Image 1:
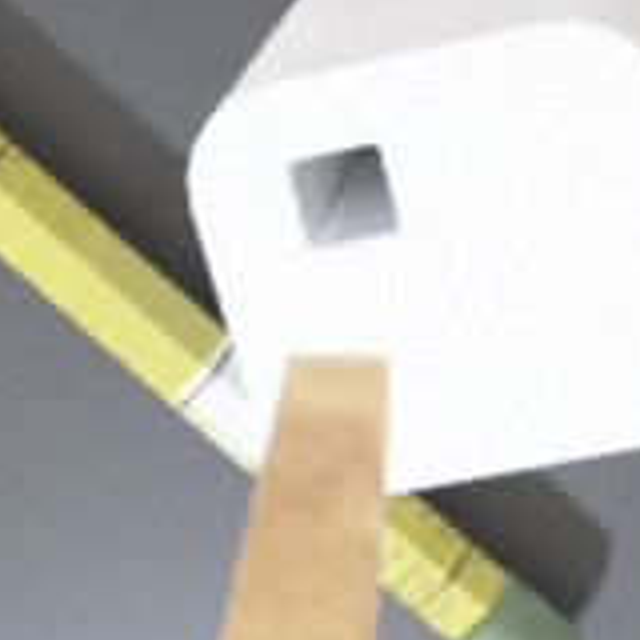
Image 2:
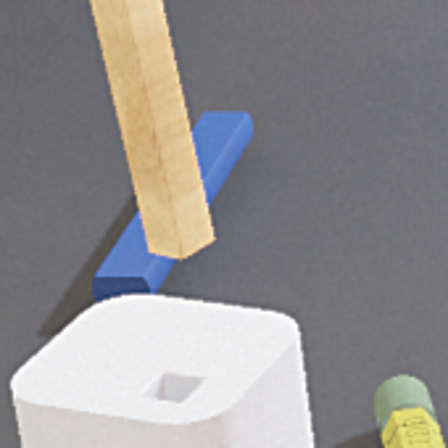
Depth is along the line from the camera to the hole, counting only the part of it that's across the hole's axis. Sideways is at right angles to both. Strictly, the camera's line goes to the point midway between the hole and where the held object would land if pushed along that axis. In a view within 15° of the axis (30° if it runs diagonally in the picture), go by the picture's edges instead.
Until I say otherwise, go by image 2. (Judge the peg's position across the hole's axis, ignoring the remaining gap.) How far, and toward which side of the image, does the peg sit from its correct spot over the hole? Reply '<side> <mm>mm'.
right 4.8mm

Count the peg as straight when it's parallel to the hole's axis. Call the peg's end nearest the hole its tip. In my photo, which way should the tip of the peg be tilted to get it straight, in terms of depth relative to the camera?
Away from the camera

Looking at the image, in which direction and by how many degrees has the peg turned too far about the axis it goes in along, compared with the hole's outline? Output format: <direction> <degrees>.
clockwise 14.8

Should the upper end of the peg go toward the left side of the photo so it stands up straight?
No

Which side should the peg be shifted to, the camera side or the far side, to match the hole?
The camera side, 7.4 mm.

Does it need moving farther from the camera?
No.
